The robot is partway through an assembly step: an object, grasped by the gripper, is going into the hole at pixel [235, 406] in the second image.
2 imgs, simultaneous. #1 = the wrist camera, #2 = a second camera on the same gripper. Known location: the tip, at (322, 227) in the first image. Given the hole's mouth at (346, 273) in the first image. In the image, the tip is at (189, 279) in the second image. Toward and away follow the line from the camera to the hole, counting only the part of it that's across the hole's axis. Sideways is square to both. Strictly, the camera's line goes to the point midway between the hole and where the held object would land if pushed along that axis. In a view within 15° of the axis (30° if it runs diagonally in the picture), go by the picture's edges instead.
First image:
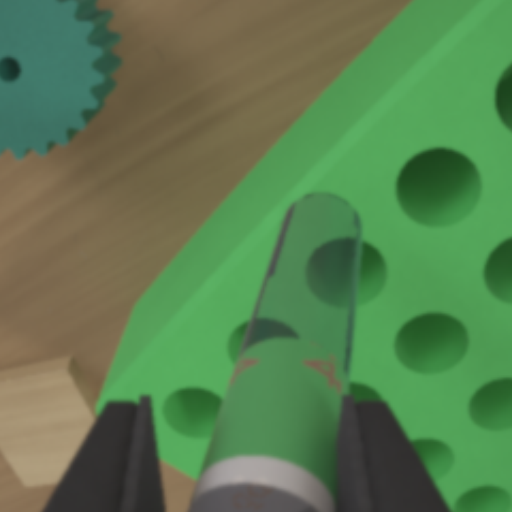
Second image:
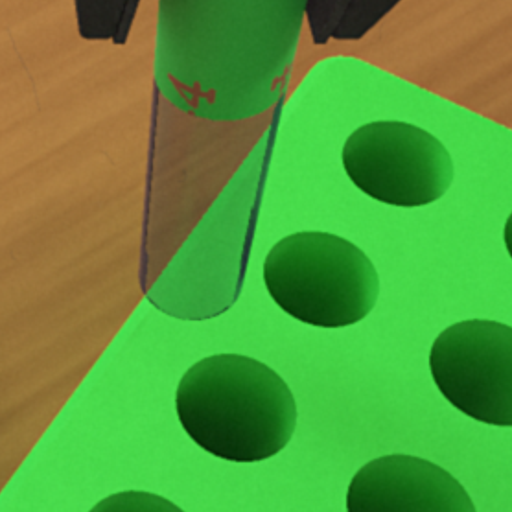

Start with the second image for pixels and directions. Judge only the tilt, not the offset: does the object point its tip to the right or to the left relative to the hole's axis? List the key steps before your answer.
Tip at (189, 279)
30 mm back along its center line: (210, 139)
If it were straight, that would be at (239, 142)
The difference has a component of 27.3 px to the left
At about 9.7 px/mm, that's 27.3 / 9.7 = 2.8 mm
Its tail end leans asin(2.8 / 30) = 5° that way, so its tip points to the right
So: Right

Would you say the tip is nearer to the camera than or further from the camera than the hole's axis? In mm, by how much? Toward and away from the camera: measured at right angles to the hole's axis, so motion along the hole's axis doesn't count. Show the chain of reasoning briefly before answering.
The second image: tip at (189, 279), hole at (235, 406)
The first image: tip at (322, 227), hole at (346, 273)
Let g be the gap along the axis, d the offset away from the second image's camera, and s the offset to the right in the second image
s ≈ -11.2 mm
In the second image it looks 11.8 mm out along the axis: 0.45 g + 0.89 d + 0.07 s = 11.8
In the first image it looks -7.7 mm out along the axis: 0.5 g - 0.69 d + 0.53 s = -7.7
Solving: g = 9.4 mm, d = 9.4 mm
So: Further, 9.4 mm

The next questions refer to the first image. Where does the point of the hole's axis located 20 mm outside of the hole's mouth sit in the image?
(350, 337)

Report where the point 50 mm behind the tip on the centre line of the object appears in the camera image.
(278, 438)

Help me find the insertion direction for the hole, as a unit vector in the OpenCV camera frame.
[0.08, -0.66, 0.75]

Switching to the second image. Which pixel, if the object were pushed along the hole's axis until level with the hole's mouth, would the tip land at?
(177, 313)

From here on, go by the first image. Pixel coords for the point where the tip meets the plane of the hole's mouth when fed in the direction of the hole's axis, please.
(322, 203)
